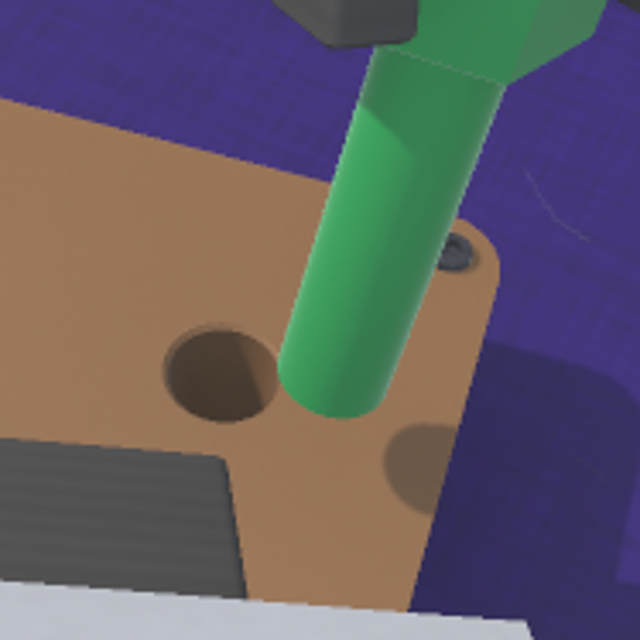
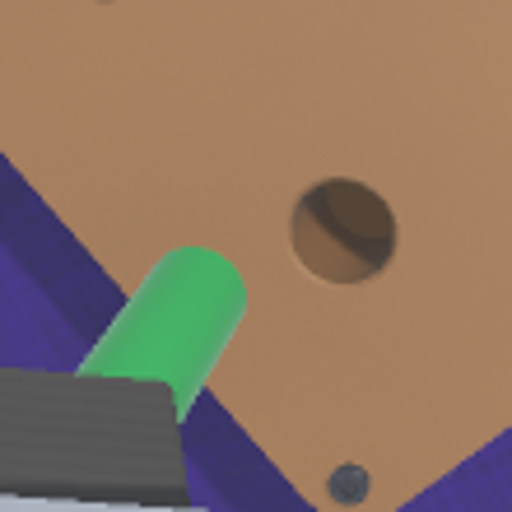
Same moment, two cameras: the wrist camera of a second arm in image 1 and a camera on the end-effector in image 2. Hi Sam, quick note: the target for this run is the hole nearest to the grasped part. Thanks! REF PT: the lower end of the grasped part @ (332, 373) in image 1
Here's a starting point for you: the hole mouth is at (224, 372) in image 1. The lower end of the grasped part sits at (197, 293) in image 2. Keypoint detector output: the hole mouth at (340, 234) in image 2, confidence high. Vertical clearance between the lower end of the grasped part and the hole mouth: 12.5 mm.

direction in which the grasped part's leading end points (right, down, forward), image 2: [0.35, -0.39, 0.86]
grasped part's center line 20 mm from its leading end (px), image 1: (386, 221)
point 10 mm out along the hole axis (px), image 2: (321, 260)
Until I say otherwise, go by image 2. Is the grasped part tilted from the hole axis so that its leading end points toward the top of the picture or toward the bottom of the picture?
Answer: up
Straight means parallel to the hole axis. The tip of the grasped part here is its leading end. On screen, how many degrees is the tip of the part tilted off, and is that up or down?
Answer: 8°, up
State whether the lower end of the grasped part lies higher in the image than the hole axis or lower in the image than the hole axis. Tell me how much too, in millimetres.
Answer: 4.0 mm lower
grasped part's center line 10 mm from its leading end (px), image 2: (168, 337)
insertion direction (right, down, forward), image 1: [0.00, 0.61, 0.79]
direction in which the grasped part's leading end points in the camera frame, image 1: [-0.12, 0.66, 0.74]
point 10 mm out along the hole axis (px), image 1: (229, 311)
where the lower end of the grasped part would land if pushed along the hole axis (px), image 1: (320, 448)
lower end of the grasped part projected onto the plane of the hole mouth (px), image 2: (229, 259)
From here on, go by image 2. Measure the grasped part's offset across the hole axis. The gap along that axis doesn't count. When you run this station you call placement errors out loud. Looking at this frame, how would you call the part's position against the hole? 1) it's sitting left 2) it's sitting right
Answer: 1
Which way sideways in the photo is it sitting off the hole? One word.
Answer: left
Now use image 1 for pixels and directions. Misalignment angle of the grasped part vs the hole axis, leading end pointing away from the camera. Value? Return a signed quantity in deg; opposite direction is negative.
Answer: -5
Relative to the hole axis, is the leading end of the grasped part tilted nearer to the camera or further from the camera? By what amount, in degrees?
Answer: 5° nearer
